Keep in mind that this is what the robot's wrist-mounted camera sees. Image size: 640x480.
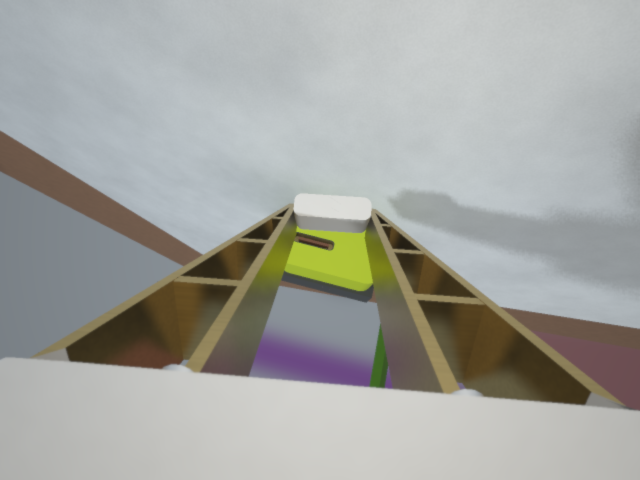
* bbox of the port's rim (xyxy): [294, 233, 333, 249]
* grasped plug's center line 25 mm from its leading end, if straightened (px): (336, 203)
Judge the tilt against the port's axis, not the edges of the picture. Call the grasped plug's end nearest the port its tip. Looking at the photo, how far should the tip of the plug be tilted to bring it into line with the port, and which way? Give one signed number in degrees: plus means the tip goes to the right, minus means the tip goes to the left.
-3.2°
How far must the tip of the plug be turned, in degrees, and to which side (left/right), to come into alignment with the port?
3.2 degrees, left
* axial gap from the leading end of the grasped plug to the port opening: 74 mm
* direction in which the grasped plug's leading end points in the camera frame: [0.01, 0.29, 0.96]
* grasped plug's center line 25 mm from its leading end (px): (332, 207)
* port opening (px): (313, 241)
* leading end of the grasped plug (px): (331, 225)
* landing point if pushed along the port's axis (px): (322, 264)
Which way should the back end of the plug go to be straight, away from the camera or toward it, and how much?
Away from the camera, 4.5 degrees.
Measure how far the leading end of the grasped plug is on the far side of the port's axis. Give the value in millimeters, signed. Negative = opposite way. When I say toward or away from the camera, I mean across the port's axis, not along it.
-17
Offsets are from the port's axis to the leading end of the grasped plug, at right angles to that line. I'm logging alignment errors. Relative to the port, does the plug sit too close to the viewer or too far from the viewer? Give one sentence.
It sits too close to the viewer.
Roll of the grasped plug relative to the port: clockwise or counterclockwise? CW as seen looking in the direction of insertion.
counterclockwise
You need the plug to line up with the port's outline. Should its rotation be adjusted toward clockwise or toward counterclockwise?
It should be adjusted toward clockwise.
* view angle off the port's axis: 20.8°
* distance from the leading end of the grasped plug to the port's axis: 20 mm
